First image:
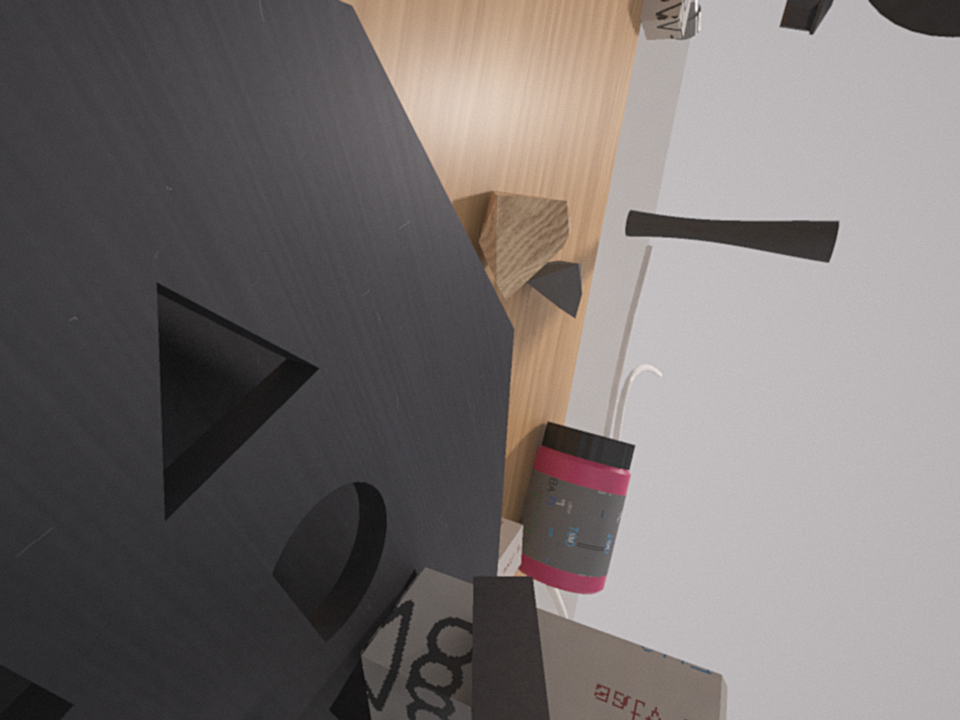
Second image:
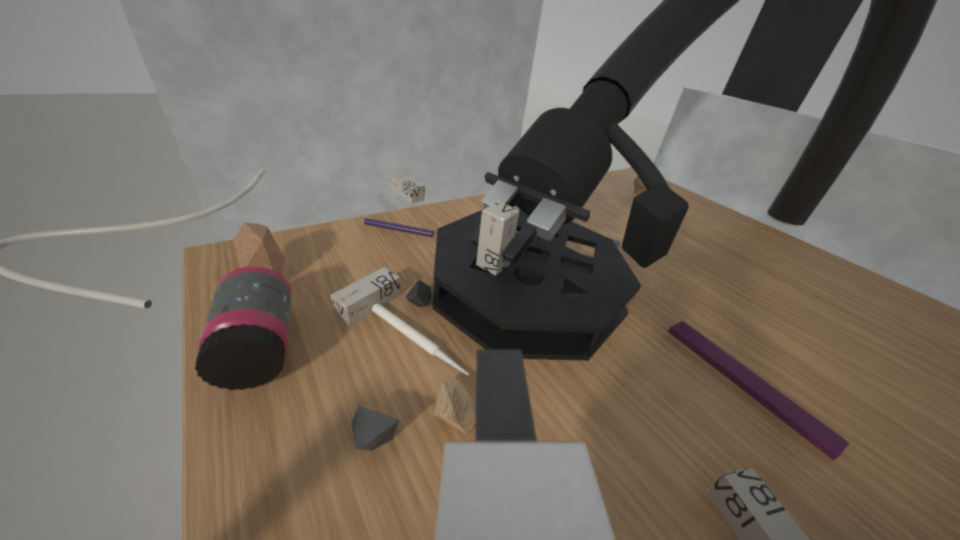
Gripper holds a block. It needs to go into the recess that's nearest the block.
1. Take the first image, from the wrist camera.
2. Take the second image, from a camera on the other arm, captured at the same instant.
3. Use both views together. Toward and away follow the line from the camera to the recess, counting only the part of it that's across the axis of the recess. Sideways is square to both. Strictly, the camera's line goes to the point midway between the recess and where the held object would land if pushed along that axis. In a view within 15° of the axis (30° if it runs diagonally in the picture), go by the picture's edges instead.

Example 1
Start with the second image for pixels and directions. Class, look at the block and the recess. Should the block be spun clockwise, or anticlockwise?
anticlockwise

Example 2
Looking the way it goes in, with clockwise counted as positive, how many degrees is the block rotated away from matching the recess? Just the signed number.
+17

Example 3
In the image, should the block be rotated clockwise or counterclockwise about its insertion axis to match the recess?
counterclockwise

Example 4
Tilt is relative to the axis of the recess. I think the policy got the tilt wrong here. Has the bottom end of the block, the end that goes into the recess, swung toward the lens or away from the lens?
away

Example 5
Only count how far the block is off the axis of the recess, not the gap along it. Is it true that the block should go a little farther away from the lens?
Yes

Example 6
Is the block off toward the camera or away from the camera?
toward the camera

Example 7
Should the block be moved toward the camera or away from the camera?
away from the camera

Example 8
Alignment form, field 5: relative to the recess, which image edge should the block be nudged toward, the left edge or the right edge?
Left edge

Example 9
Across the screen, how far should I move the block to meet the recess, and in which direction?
3.9 mm to the left
